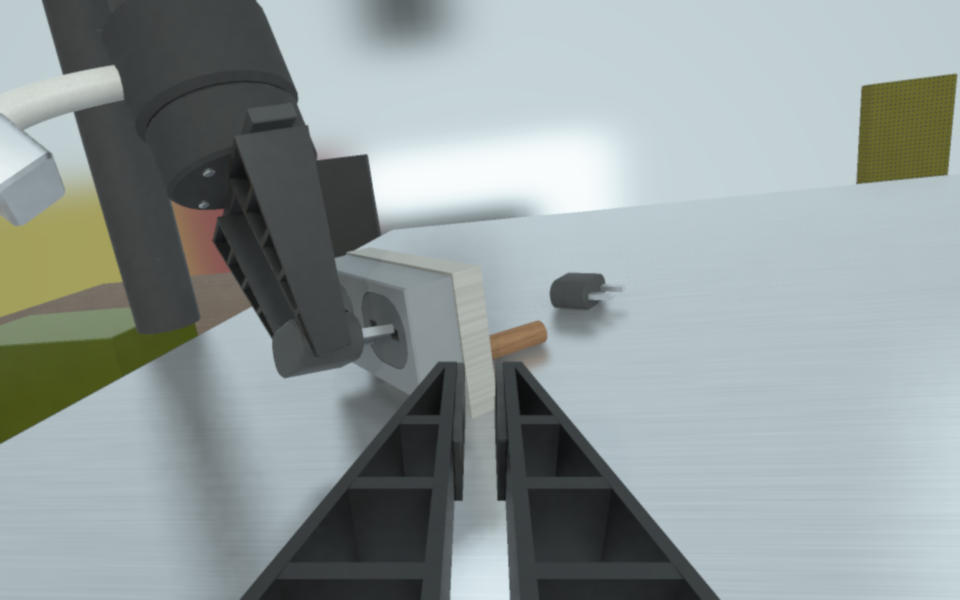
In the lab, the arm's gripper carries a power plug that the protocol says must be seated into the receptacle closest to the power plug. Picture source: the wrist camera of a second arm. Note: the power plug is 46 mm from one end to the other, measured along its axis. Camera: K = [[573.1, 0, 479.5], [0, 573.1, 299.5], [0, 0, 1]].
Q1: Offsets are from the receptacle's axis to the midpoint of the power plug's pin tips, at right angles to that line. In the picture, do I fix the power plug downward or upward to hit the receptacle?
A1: Fix it upward in the picture.
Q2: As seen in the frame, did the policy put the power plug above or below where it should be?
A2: Below
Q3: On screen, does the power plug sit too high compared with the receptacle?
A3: No
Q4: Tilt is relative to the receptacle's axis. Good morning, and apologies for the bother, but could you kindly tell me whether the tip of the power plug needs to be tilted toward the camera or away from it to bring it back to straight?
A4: Toward
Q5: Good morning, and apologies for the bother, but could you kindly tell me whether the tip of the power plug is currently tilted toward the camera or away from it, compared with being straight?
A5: Away
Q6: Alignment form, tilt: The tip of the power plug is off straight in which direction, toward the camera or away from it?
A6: The tip is off straight by 3° away from the camera.
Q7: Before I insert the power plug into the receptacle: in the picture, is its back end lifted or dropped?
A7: Lifted
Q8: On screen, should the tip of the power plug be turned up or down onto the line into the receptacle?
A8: up
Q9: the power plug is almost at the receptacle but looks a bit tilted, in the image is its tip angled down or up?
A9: its tip is angled down.
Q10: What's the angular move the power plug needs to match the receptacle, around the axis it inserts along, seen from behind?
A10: 24 degrees clockwise
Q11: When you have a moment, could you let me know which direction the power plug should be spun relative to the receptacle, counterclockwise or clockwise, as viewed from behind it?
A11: Clockwise
